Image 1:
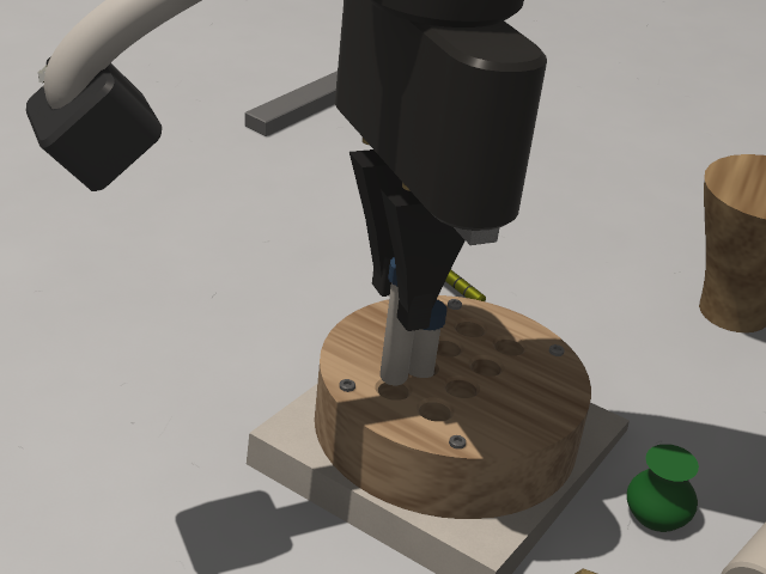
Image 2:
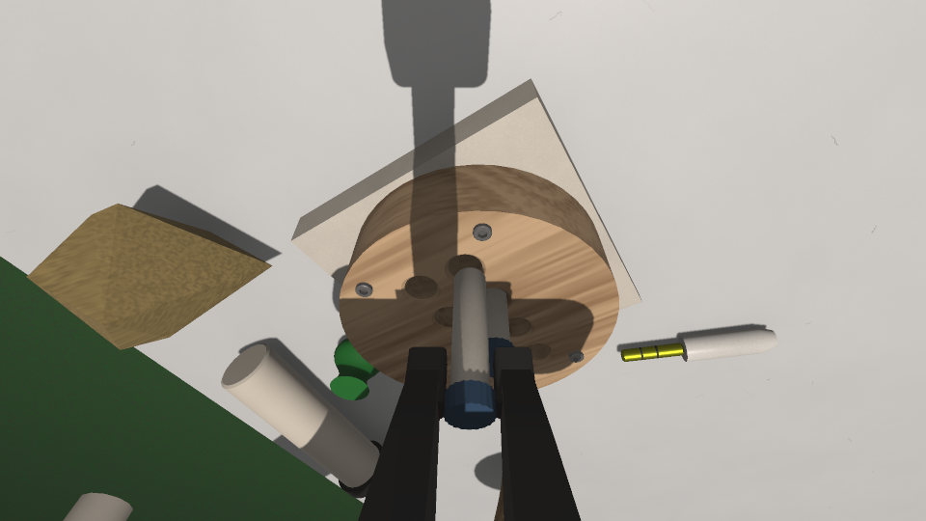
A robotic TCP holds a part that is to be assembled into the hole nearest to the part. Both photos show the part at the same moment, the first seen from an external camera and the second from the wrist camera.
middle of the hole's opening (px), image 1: (393, 388)
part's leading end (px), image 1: (393, 377)
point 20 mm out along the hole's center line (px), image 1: (399, 345)
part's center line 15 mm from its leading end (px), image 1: (397, 345)
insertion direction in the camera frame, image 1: [-0.10, 0.84, 0.53]
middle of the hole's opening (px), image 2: (465, 269)
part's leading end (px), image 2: (470, 277)
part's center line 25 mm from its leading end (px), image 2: (470, 336)
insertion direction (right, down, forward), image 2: [0.00, -0.66, 0.75]
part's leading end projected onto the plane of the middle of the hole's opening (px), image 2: (470, 270)
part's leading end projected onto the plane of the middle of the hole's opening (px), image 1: (392, 385)
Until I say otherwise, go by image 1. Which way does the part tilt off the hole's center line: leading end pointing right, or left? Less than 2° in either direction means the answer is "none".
none
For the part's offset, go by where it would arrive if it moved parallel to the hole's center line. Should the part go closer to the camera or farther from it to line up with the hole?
Closer
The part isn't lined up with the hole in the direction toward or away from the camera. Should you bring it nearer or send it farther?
Nearer
